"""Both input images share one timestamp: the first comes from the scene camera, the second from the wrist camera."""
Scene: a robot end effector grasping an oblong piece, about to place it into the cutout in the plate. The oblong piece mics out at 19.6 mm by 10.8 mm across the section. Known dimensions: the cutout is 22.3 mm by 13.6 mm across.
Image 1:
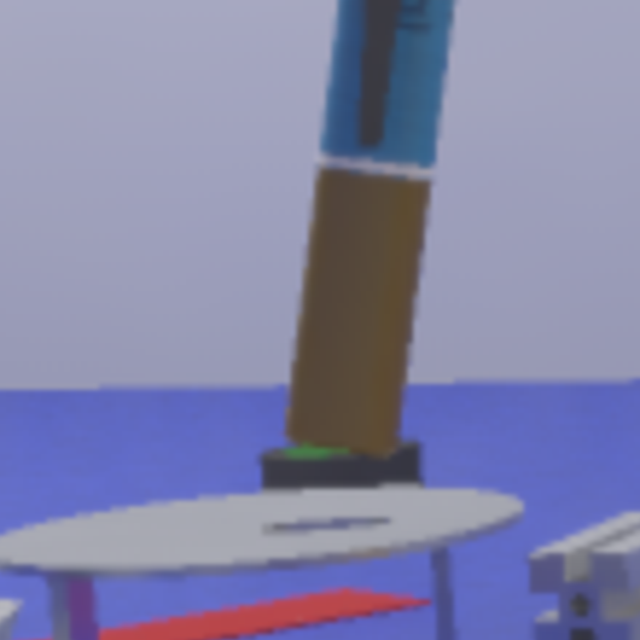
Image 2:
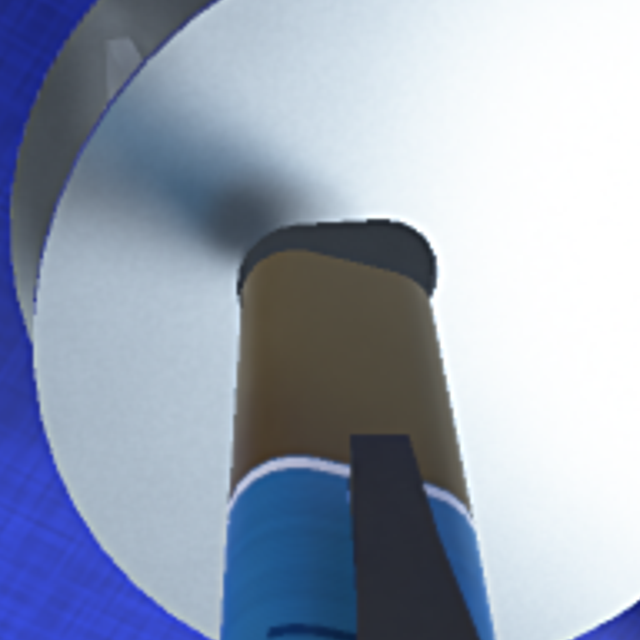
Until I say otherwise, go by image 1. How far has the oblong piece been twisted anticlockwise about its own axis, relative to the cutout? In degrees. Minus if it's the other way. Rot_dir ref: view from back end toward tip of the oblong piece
-15

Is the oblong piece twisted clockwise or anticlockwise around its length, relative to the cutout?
clockwise

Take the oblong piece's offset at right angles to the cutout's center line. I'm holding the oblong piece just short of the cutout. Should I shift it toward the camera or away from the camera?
I should shift it away from the camera.

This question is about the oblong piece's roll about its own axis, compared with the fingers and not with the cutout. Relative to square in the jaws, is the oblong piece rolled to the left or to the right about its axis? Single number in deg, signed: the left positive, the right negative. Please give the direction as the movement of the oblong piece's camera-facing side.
15

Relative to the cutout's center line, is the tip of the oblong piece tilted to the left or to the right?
left

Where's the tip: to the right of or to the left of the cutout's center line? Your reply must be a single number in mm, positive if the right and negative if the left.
3.1

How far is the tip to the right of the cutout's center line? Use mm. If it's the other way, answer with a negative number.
3.1
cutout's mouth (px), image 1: (327, 524)
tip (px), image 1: (339, 448)
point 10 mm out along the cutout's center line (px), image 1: (322, 465)
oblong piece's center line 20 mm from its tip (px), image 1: (354, 329)
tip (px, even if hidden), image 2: (337, 306)
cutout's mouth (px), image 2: (338, 280)
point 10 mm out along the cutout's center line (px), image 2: (361, 313)
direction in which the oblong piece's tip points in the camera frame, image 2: [0.03, -0.54, 0.84]
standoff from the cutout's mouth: 12.9 mm
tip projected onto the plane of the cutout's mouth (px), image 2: (309, 263)
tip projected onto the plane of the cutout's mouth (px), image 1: (345, 524)
